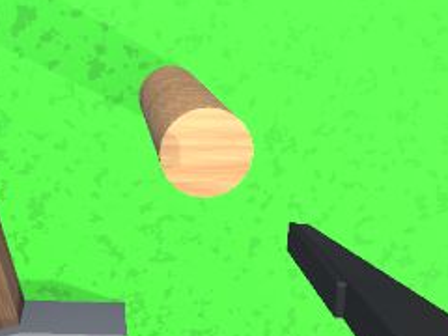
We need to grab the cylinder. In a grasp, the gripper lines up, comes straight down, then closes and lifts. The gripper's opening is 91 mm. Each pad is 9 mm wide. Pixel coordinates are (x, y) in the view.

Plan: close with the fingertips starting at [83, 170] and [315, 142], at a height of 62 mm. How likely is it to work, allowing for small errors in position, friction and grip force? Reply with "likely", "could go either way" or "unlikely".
could go either way
